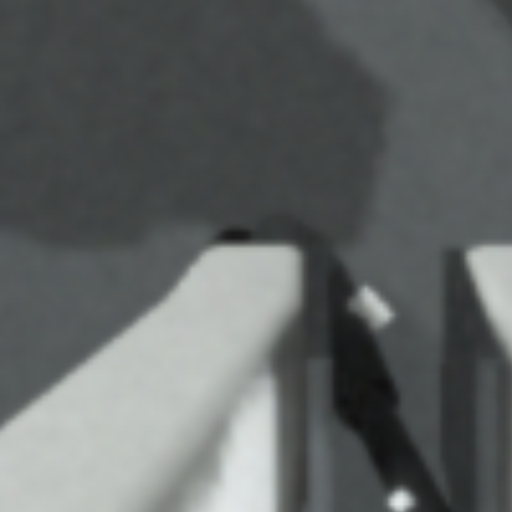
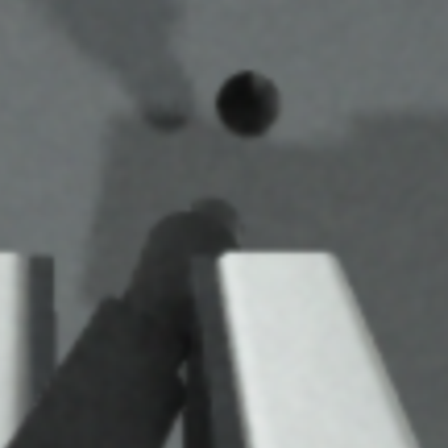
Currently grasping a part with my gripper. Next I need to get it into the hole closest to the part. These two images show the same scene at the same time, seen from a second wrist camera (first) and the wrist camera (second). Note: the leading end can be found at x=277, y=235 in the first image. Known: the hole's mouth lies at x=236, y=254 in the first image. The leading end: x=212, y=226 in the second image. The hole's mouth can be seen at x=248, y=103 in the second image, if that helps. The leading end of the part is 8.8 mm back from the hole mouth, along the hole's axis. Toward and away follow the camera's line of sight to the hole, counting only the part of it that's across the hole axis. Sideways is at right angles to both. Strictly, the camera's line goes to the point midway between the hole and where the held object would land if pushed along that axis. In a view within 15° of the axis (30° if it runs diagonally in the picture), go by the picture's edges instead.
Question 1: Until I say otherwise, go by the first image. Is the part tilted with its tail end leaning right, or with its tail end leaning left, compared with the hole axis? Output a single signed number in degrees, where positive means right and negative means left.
16.1

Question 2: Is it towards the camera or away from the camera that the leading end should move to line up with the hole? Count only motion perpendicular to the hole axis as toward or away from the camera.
Away

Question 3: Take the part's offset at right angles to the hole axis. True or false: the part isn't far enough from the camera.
True

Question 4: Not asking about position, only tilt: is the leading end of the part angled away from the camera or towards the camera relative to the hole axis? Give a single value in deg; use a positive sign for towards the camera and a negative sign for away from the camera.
0.0

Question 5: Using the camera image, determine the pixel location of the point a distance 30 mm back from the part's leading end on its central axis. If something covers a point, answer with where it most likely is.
x=384, y=436

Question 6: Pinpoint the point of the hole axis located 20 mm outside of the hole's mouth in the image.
x=229, y=379

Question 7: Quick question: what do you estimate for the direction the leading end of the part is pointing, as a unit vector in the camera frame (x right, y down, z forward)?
[-0.28, -0.47, 0.84]

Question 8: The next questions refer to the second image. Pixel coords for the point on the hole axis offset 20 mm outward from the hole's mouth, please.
x=285, y=177

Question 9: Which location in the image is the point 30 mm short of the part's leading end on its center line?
x=129, y=375

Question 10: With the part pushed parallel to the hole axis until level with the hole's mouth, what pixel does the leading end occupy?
x=200, y=190

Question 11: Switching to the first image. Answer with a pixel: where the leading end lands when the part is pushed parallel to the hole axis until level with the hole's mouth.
x=278, y=185
